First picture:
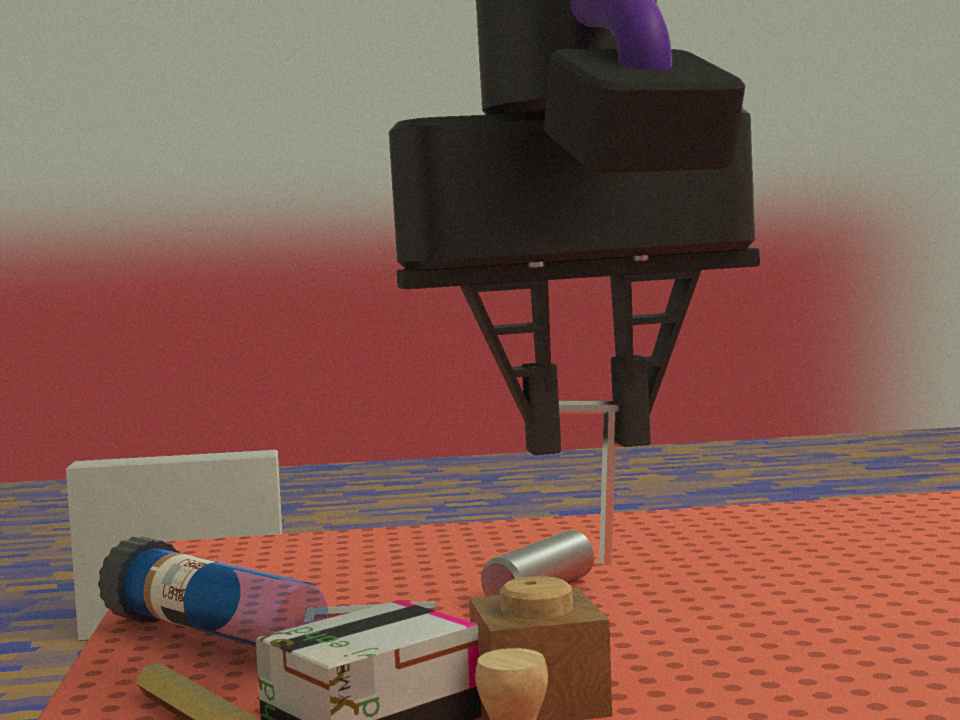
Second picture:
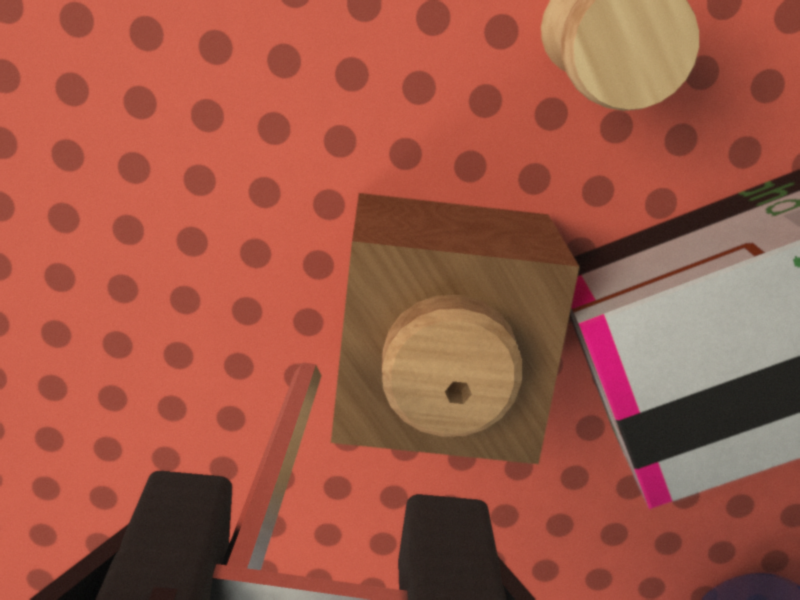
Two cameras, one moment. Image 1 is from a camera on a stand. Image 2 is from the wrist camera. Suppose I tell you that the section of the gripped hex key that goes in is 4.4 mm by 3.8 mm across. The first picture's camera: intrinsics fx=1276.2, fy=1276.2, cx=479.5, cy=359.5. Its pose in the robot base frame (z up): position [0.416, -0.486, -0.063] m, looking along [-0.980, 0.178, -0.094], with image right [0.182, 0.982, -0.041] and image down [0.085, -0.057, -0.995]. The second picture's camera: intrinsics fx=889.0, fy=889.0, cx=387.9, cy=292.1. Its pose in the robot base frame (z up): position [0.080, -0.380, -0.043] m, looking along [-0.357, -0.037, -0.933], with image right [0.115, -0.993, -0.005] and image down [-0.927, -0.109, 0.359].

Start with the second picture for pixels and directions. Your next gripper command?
Tilt the gripped hex key's rear end 3.6° to the right, pivoting on its leading end. Shift the gripped hex key 24.6 mm to the right and 5.7 mm further from the camera. Then push it straight in.
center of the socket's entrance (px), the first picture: [530, 583]
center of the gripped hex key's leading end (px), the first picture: [605, 563]
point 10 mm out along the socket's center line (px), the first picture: [529, 553]
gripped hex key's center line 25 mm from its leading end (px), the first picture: [607, 489]
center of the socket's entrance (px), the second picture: [458, 392]
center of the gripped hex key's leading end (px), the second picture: [308, 373]
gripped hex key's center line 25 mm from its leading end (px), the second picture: [280, 454]
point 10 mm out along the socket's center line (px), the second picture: [462, 422]
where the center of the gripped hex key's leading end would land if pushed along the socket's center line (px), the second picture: [311, 359]
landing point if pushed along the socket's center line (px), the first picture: [606, 578]
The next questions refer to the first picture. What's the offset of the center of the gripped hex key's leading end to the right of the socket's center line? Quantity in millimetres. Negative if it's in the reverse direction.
25.1
